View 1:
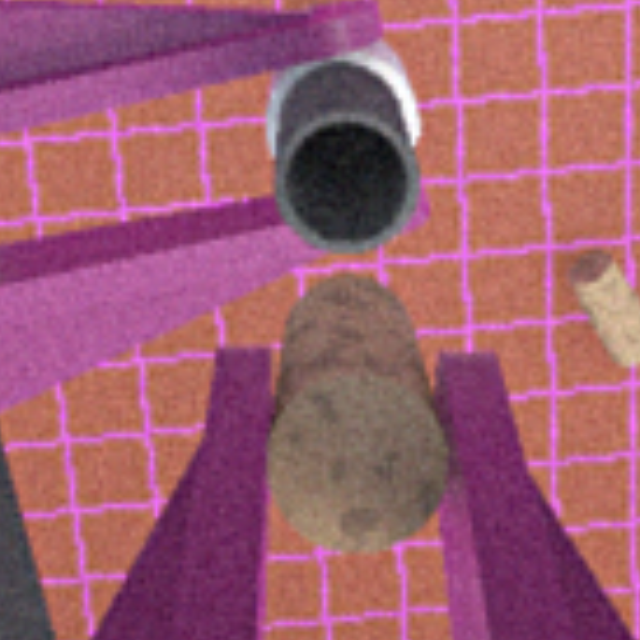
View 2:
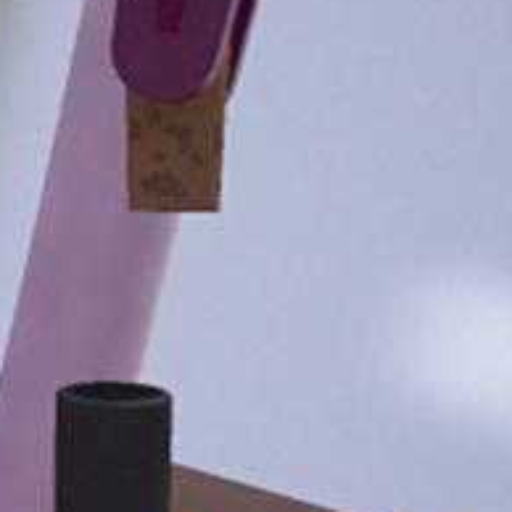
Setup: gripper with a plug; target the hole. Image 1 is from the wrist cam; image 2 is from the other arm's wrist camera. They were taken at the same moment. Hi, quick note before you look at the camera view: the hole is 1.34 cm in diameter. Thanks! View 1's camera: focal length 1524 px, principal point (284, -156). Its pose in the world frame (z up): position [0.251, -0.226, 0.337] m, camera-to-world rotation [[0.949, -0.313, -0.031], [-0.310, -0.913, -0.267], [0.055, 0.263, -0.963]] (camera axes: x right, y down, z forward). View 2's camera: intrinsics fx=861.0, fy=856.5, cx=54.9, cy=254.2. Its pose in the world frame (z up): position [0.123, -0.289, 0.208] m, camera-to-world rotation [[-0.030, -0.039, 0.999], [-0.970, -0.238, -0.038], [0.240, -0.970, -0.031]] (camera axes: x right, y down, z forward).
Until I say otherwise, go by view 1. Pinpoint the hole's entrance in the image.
(346, 182)

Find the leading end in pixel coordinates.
(349, 338)

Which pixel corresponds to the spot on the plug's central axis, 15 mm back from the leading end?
(353, 406)

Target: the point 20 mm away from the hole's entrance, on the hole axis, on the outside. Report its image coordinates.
(352, 239)

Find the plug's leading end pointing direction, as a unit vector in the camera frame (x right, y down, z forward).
[0.02, -0.05, 1.00]

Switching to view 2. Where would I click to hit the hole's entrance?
(114, 391)

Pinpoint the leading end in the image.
(173, 211)

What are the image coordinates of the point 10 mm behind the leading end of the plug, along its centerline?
(174, 136)

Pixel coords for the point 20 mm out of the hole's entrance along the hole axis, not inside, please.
(116, 246)

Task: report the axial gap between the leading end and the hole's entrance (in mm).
24.9

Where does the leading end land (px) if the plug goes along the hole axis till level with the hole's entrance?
(169, 396)

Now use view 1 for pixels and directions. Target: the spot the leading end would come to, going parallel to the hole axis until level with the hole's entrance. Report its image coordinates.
(343, 253)

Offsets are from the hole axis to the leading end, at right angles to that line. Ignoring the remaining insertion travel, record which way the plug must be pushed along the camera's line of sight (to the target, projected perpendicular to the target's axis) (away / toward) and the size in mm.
Toward, 7.7 mm

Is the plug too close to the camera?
No.

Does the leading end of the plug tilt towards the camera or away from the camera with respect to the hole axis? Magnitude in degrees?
0 deg
